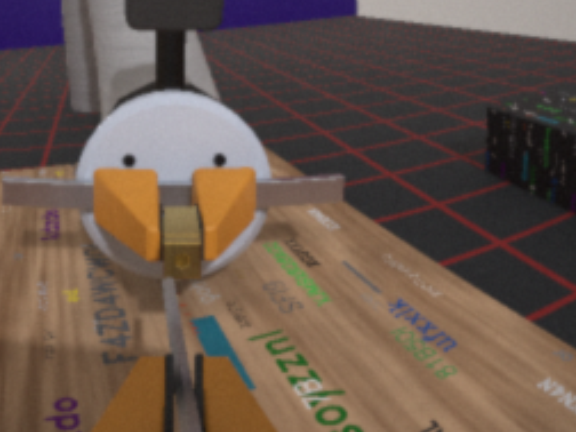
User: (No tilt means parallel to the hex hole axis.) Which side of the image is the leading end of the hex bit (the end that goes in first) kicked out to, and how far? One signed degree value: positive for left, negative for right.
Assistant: 3°

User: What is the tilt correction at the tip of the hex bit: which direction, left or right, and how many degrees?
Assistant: Right, 3°

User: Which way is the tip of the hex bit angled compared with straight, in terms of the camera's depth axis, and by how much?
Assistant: Away from the camera, 4°

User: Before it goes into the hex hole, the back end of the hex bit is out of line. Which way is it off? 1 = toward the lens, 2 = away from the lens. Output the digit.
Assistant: 1

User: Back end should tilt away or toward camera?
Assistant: away

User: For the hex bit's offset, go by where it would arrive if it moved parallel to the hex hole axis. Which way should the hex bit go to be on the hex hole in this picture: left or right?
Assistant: right
